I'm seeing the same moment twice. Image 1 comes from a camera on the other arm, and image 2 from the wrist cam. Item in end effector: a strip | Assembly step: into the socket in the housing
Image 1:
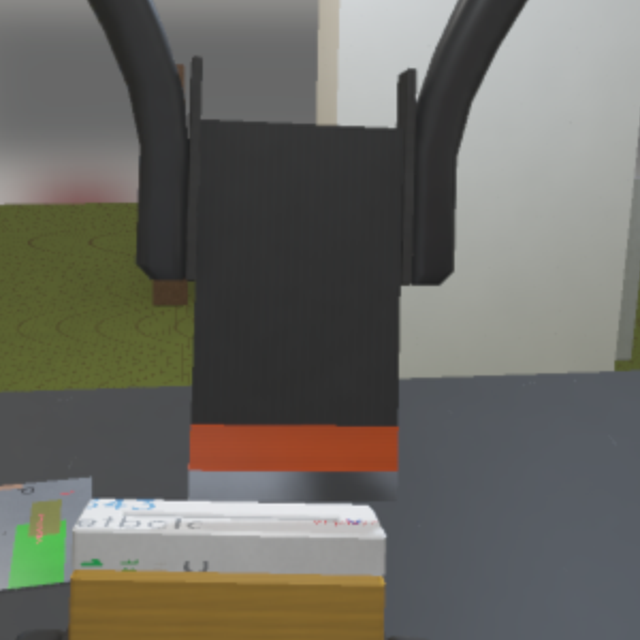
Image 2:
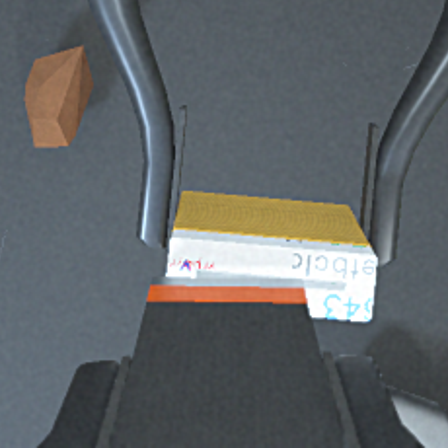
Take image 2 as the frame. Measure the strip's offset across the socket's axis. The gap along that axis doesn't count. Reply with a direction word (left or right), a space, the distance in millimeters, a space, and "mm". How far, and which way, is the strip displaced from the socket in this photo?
left 8.2 mm

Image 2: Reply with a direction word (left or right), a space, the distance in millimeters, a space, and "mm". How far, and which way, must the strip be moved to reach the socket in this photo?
right 8.2 mm

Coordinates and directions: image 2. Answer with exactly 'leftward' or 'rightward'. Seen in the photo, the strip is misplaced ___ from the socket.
leftward

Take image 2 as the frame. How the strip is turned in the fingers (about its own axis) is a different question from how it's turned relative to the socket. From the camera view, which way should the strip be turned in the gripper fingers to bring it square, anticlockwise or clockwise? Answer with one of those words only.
anticlockwise

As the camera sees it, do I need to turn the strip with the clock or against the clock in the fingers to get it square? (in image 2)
against

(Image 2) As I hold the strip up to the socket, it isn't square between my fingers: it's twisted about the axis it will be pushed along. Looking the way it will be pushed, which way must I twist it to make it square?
Counterclockwise

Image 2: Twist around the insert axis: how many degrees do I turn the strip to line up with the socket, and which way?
4.1°, clockwise

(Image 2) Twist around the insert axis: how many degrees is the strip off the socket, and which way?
4.1°, counterclockwise

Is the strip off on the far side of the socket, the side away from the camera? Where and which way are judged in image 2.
No

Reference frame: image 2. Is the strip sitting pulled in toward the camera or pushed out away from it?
Pulled in toward the camera, 1.7 mm.

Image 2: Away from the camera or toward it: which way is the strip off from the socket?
toward
